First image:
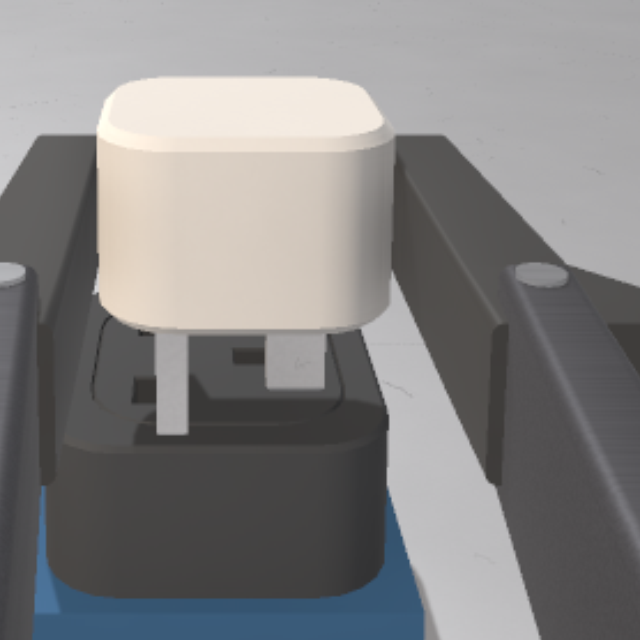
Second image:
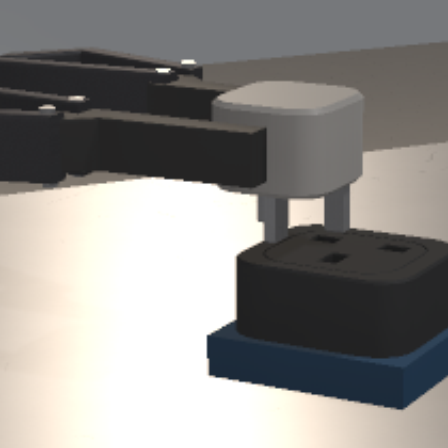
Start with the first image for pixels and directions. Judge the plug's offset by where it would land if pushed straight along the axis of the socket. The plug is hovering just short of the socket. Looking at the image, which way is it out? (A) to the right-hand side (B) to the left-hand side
A

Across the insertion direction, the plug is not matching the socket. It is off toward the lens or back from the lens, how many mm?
Toward the lens, 16.9 mm.

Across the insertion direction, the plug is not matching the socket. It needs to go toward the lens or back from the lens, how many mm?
Back from the lens, 16.9 mm.

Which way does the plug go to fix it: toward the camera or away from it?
Away from the camera, 16.9 mm.
